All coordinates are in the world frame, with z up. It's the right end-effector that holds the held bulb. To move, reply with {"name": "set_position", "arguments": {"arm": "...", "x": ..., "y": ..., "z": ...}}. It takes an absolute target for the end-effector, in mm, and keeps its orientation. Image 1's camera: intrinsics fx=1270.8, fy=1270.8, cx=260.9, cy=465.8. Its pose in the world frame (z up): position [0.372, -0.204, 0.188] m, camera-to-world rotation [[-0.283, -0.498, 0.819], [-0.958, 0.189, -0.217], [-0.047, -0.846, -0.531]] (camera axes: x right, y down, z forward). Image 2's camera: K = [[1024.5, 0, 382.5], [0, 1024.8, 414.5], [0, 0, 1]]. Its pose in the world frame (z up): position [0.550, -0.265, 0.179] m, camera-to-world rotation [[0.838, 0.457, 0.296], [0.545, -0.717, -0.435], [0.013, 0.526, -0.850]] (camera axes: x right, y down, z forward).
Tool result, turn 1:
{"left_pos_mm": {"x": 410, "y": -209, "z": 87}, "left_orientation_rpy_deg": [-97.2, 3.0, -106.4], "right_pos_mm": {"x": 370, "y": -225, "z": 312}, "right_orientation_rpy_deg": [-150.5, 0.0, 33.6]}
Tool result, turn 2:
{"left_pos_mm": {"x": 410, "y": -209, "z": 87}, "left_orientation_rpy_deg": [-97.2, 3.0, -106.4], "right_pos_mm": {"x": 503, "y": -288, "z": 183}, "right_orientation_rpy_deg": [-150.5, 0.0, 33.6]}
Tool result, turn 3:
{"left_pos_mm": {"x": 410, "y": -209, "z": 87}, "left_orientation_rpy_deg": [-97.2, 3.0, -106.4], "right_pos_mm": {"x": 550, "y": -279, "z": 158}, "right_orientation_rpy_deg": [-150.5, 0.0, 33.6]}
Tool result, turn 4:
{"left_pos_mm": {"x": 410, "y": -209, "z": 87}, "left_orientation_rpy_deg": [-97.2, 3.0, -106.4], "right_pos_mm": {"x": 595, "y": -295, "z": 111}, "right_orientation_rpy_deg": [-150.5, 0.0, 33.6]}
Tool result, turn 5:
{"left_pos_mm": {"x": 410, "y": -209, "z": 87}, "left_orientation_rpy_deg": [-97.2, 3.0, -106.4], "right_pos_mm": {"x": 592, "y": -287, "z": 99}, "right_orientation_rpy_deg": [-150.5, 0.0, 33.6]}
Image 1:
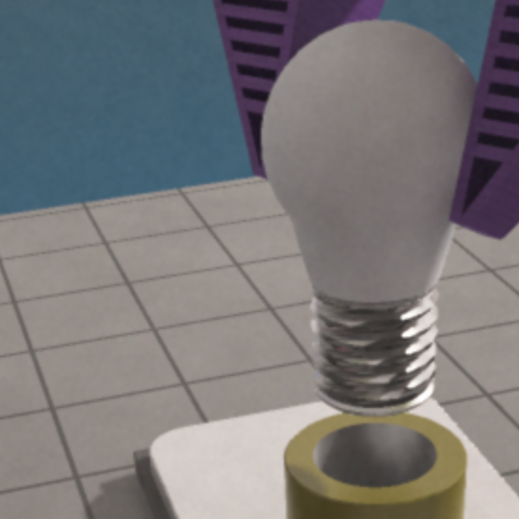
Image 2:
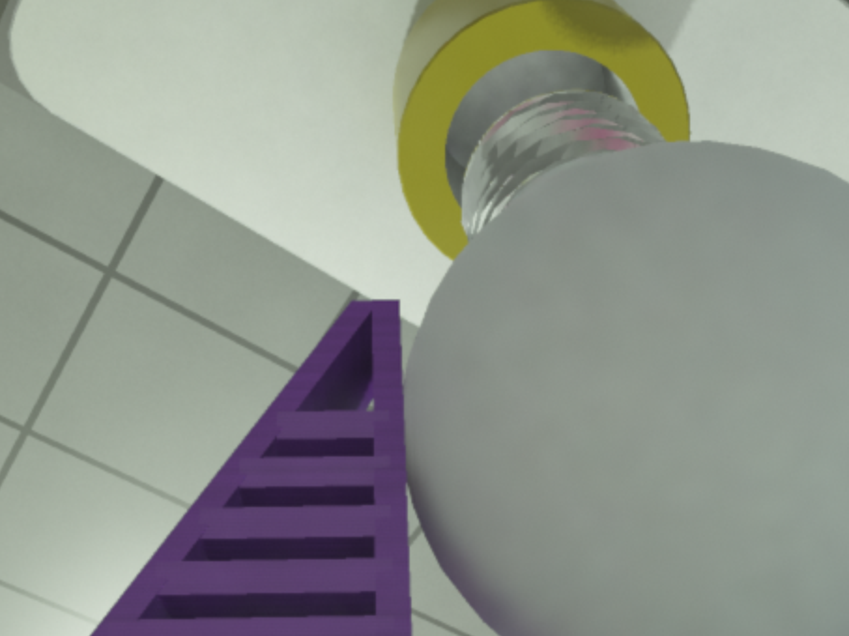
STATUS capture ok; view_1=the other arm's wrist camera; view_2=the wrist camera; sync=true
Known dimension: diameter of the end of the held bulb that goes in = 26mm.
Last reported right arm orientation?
[-150.5, 0.0, 33.6]
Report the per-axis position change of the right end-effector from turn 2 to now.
{"x": 89, "y": 1, "z": -84}
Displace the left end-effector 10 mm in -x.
{"name": "set_position", "arguments": {"arm": "left", "x": 400, "y": -209, "z": 87}}
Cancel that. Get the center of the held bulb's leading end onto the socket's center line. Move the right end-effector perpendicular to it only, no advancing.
{"name": "set_position", "arguments": {"arm": "right", "x": 592, "y": -287, "z": 99}}
